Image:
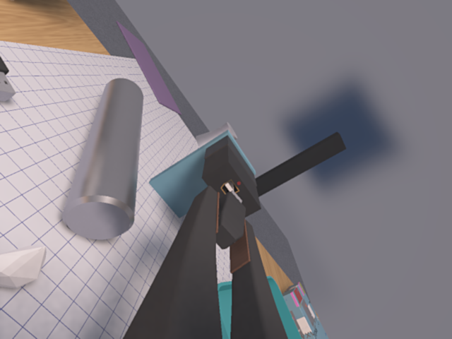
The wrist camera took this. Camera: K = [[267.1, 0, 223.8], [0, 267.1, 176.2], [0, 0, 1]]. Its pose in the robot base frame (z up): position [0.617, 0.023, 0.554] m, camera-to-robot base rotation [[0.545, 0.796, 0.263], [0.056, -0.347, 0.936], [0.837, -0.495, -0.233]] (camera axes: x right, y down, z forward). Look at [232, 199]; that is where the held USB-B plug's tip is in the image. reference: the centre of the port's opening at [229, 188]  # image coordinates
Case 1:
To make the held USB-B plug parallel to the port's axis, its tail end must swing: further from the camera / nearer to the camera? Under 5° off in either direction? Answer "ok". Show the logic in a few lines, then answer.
Leading end at [232, 199]
30 mm back along its center line: [227, 218]
If it were straight, that would be at [234, 231]
The difference has a component of 11.8 px nearer to the camera
At about 1.79 px/mm, that's 11.8 / 1.79 = 6.6 mm
Its tail end leans asin(6.6 / 30) = 13° that way, so its leading end points further from the camera
So: Further
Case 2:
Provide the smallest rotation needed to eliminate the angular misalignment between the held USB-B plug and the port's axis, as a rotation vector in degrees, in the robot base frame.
[1, 0, 14]
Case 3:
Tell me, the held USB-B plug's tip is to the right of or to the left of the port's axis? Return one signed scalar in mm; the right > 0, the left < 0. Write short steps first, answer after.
Leading end at [232, 199], port at [229, 188]
Gap along the axis ≈ 9.0 mm
Pushed straight in, it lands at [232, 191]
Its miss has a component of 2.5 px to the right
Scale that way ≈ 1.68 px/mm
Offset = 2.5 / 1.68 = 1.5 mm
So: +1.5
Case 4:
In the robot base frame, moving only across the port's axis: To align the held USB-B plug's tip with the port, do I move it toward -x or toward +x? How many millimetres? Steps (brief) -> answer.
Move to the right ≈ -1.5 mm, along [0.50, 0.05, 0.86]
Move further from the camera ≈ -2.1 mm, along [0.86, 0.09, -0.50]
x: -1.5 × 0.5 + -2.1 × 0.86 = -2.6 mm
So: -x, 2.6 mm
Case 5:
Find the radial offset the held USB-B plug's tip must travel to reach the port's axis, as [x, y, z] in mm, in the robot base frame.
[-2.5, -0.3, -0.2]
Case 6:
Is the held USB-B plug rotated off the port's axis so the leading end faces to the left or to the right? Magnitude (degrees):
Right, 6°
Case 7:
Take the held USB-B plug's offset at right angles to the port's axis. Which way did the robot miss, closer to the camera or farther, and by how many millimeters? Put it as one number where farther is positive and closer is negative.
+2.1 mm
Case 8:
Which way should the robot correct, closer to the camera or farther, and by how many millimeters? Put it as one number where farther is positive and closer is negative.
-2.1 mm
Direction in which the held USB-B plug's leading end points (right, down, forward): [0.11, -0.22, 0.97]
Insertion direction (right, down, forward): [0.00, -0.43, 0.90]
